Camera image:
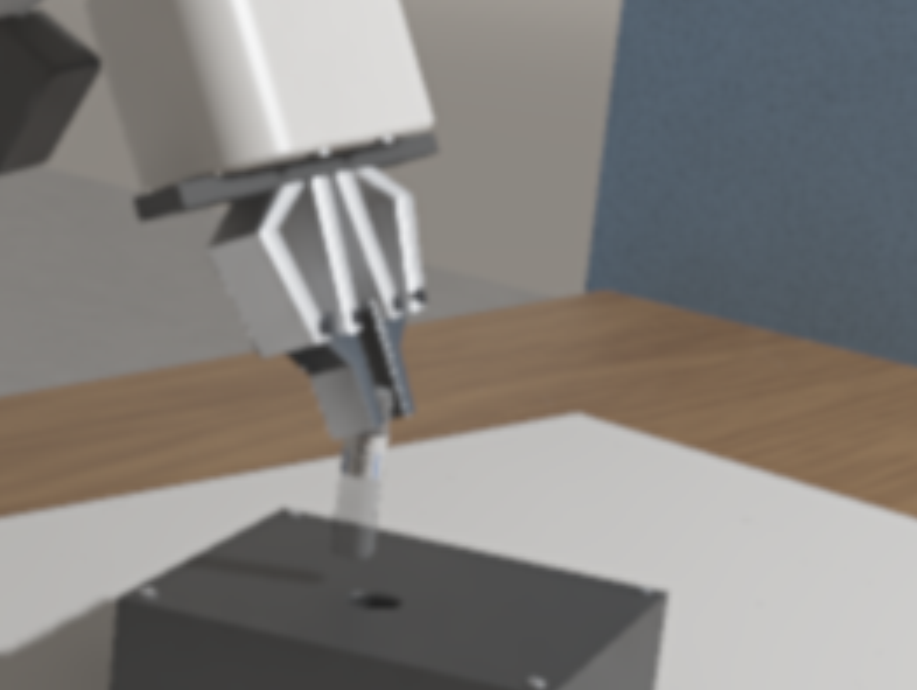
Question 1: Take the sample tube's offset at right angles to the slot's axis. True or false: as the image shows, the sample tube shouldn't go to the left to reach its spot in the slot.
True

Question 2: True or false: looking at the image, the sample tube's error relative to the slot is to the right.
False

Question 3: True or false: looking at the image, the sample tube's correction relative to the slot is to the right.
True

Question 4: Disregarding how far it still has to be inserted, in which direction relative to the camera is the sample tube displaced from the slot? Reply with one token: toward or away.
away
